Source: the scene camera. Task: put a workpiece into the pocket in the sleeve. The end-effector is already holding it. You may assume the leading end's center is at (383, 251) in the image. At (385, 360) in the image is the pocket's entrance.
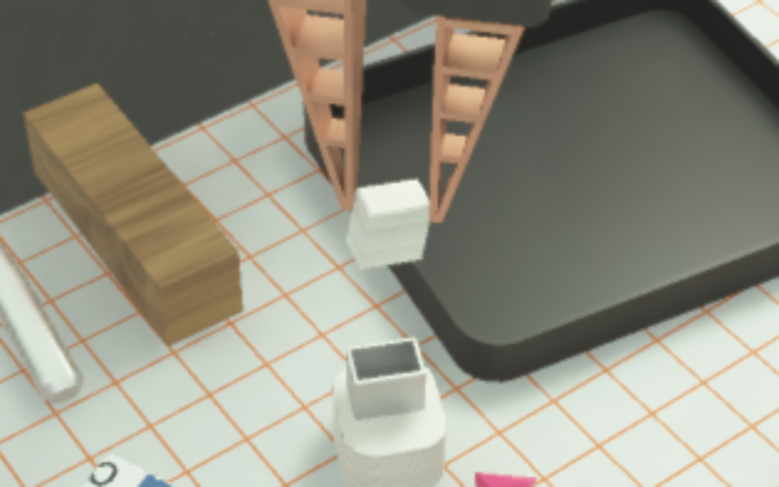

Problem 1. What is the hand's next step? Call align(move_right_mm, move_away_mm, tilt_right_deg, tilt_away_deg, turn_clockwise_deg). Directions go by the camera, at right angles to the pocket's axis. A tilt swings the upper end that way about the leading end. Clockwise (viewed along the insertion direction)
align(1.1, -5.5, -8, -2, 9)
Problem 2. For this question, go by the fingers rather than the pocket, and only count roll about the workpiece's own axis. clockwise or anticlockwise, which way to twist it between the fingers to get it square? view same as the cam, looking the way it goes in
clockwise
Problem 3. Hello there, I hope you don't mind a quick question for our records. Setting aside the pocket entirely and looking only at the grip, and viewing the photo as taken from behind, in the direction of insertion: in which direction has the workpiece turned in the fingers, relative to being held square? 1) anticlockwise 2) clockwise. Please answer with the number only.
1
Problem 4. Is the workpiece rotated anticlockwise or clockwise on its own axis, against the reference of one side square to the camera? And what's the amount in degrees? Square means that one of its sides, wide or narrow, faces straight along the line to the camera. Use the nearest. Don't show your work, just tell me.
anticlockwise, 29 deg
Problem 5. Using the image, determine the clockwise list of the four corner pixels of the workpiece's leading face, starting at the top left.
(349, 244), (404, 235), (417, 259), (361, 269)
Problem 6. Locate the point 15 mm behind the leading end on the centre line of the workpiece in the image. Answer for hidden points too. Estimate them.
(390, 217)
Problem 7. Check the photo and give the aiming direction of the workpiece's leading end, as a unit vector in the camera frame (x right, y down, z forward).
[-0.12, 0.71, 0.70]
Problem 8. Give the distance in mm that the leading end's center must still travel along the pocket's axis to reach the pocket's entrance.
46 mm
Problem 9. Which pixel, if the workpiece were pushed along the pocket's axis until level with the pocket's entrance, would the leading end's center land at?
(382, 347)
